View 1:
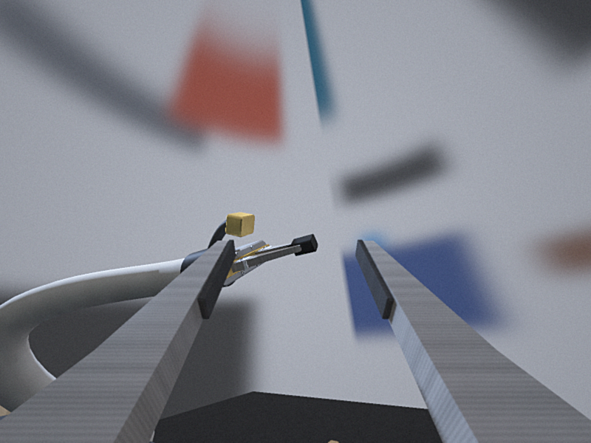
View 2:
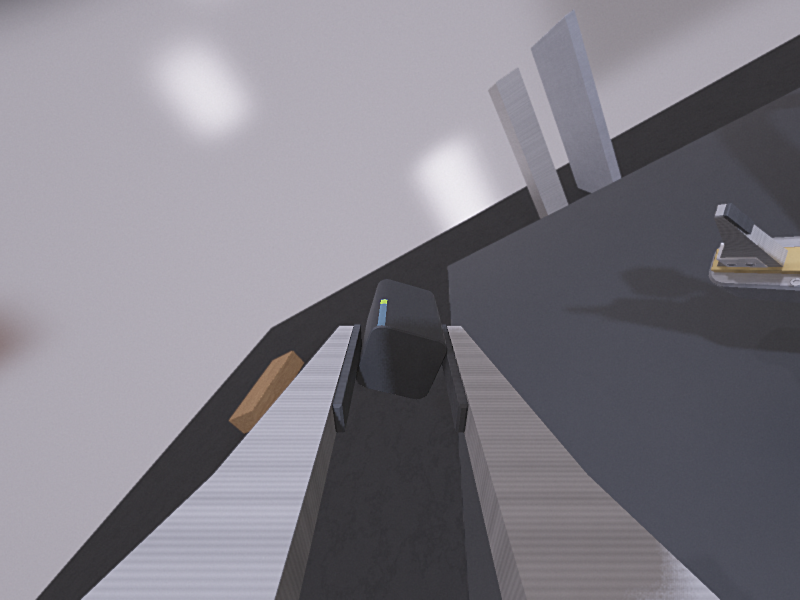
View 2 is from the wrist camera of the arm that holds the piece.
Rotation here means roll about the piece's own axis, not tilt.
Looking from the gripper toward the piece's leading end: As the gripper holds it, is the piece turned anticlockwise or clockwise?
Clockwise

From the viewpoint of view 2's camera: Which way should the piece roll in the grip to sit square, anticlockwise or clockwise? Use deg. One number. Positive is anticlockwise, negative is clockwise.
17

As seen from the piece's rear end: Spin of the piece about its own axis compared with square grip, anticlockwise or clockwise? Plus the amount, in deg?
17 degrees clockwise
